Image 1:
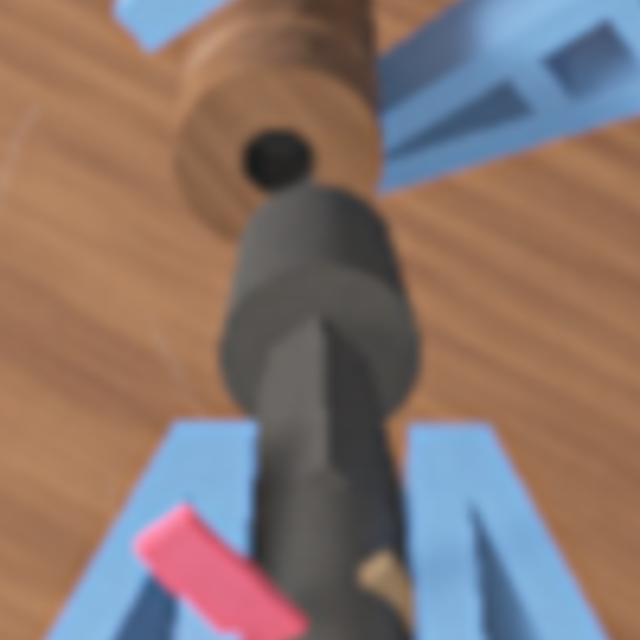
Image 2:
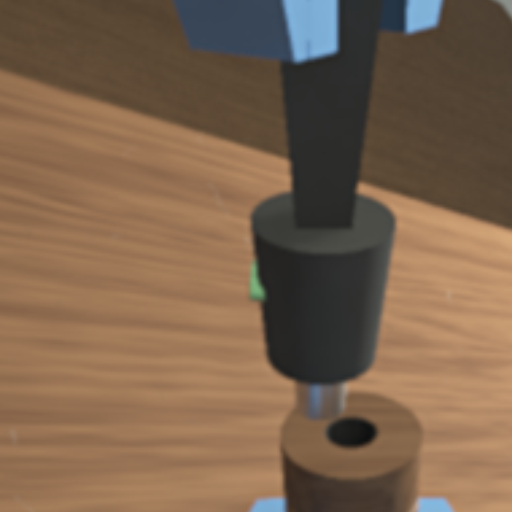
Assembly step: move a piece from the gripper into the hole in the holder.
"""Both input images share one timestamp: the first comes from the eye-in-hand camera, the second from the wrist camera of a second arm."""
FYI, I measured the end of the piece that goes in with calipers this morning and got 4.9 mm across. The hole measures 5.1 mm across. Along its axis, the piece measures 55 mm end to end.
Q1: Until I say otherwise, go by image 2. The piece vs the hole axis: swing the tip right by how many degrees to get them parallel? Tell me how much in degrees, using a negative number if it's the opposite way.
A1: +2.3

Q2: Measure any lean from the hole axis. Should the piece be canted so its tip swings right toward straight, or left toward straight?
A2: Right

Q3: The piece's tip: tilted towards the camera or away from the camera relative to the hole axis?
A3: Away

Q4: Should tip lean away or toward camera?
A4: toward
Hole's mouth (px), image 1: (278, 162)
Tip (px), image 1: (315, 214)
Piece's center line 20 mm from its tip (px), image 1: (320, 363)
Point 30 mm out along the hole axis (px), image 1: (267, 419)
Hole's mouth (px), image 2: (351, 432)
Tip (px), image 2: (319, 405)
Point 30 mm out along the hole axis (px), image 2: (351, 121)
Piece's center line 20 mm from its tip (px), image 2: (323, 209)
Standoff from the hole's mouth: 3.8 mm
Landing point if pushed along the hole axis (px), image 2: (320, 437)
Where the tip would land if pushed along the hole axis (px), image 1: (316, 186)

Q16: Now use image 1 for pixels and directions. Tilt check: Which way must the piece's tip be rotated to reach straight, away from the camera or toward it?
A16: The tip must be rotated 3.8° toward the camera.

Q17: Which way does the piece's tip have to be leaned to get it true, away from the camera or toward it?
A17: Toward
